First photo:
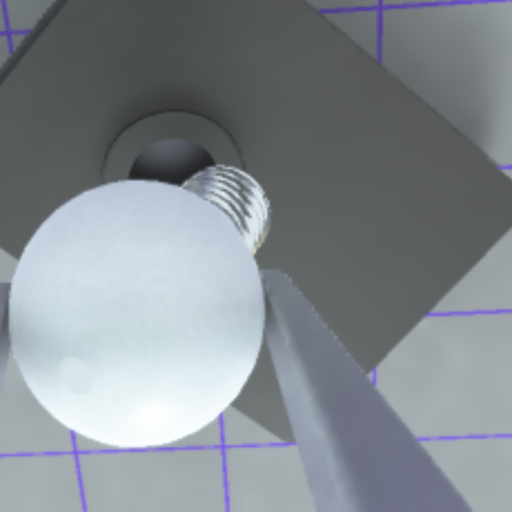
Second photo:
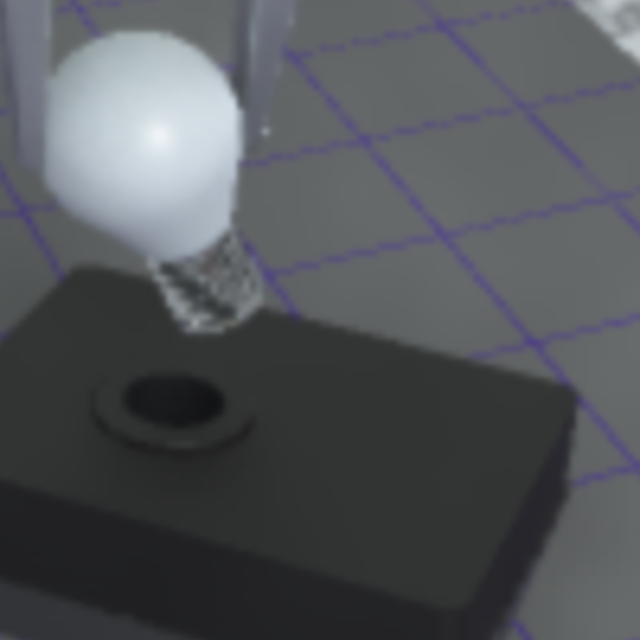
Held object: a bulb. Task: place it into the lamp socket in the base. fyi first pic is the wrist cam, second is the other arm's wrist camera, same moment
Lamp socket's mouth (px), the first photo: (174, 182)
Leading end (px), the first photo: (227, 208)
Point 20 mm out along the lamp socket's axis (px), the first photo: (185, 249)
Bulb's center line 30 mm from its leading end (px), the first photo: (121, 325)
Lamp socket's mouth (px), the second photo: (174, 399)
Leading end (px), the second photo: (222, 305)
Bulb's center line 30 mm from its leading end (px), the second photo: (126, 111)
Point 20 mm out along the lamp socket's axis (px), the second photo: (183, 257)
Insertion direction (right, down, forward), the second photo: [-0.05, 0.89, 0.45]
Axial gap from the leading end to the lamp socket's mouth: 12.1 mm
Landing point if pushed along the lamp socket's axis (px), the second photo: (216, 389)
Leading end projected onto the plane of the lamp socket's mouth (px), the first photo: (216, 172)
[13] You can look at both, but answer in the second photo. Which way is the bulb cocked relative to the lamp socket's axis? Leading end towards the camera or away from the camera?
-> Away
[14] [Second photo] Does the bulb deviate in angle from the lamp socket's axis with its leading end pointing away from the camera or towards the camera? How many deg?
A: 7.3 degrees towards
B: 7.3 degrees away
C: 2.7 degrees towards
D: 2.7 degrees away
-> B
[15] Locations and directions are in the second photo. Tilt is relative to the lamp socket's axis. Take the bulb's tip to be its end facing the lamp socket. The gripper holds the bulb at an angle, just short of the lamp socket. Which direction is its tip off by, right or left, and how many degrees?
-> Right, 25.3 degrees
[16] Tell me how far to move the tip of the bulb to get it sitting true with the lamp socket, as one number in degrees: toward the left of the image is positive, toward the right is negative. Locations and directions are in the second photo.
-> 25.3°
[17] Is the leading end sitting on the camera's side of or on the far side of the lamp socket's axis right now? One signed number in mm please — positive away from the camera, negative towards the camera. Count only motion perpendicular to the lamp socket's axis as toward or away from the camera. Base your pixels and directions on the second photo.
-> 3.2
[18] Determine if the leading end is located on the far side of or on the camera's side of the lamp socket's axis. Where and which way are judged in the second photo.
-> Far side
